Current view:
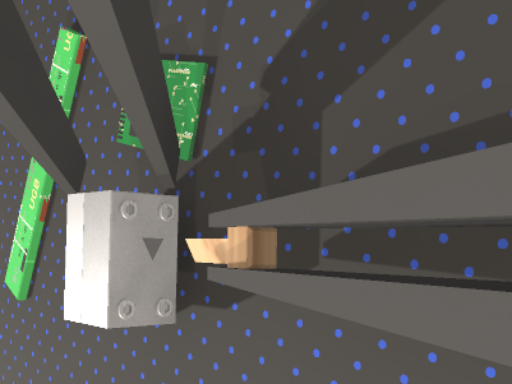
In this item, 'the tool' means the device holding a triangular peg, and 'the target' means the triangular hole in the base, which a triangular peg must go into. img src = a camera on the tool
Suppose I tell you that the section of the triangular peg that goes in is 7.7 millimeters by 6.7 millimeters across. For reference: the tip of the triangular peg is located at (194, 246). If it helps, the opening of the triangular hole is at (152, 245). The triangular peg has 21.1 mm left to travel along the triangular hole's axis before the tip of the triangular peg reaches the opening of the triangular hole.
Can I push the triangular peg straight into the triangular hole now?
Yes. It's lined up and straight, so push it straight in.
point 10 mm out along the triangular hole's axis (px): (171, 246)
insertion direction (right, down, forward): [-0.65, 0.00, 0.76]
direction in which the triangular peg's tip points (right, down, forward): [-0.65, 0.00, 0.76]
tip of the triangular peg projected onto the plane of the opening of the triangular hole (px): (152, 245)
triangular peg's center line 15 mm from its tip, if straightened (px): (229, 247)
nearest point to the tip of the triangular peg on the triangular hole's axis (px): (194, 246)
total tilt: 0°
